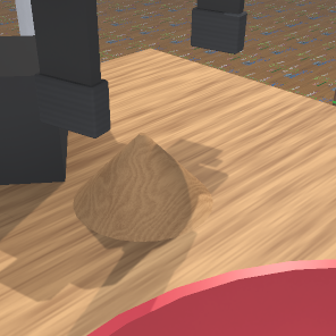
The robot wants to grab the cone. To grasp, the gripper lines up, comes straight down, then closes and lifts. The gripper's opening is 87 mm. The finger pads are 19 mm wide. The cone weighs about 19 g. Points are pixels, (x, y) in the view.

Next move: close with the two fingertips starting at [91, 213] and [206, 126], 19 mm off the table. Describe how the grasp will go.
It slips out of the fingers as they lift.
